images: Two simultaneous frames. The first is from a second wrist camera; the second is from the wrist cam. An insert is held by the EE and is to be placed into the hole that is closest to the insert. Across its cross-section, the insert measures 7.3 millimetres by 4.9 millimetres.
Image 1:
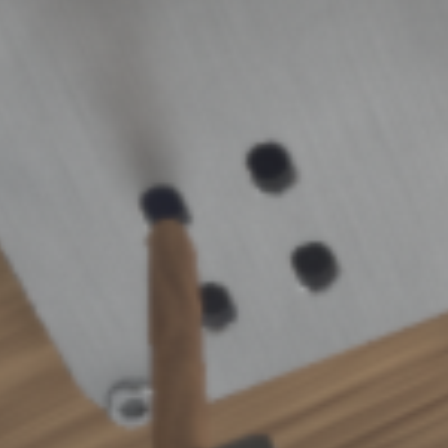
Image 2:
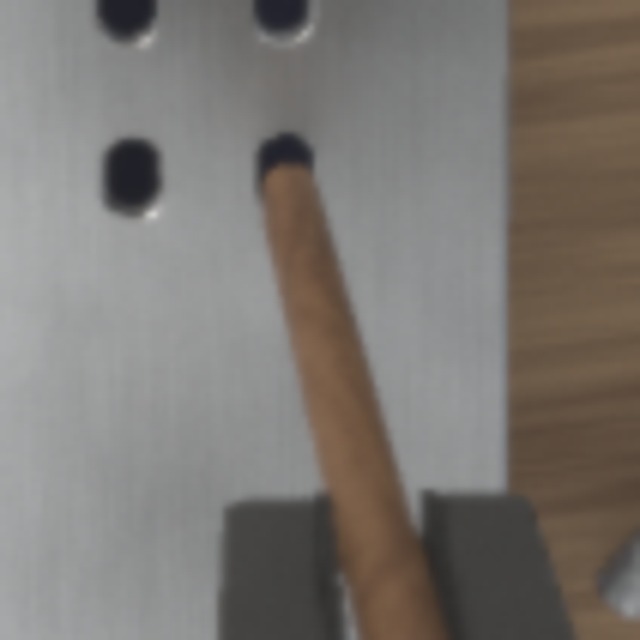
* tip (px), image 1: (171, 245)
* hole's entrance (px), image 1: (164, 212)
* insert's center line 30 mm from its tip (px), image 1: (179, 399)
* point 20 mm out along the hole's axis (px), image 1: (188, 316)
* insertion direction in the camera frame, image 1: [-0.07, -0.49, 0.87]
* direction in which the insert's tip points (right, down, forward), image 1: [0.04, -0.41, 0.91]
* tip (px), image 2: (289, 201)
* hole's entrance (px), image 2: (285, 174)
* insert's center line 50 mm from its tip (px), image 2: (377, 544)
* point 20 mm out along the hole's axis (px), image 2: (296, 257)
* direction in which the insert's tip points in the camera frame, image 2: [-0.08, -0.35, 0.93]
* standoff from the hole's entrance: 6.7 mm
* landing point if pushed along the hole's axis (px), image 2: (285, 175)
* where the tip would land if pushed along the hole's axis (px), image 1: (164, 212)
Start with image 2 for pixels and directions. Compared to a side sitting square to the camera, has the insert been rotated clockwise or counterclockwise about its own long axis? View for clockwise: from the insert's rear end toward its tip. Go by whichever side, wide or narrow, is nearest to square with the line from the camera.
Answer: clockwise
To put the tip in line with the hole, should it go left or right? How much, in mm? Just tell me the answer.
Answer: 0.0 mm
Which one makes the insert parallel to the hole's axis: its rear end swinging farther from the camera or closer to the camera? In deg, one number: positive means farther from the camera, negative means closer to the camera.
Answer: -7
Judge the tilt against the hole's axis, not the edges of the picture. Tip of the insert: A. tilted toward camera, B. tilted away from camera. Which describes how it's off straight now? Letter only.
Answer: A
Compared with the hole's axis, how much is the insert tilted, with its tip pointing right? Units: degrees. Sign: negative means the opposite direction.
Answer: -3
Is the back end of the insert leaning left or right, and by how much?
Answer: Right, 3°
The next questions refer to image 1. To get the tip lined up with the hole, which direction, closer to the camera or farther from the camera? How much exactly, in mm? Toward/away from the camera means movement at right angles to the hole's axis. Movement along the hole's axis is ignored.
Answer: 0.0 mm
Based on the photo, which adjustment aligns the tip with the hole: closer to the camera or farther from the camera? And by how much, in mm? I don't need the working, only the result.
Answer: 0.0 mm
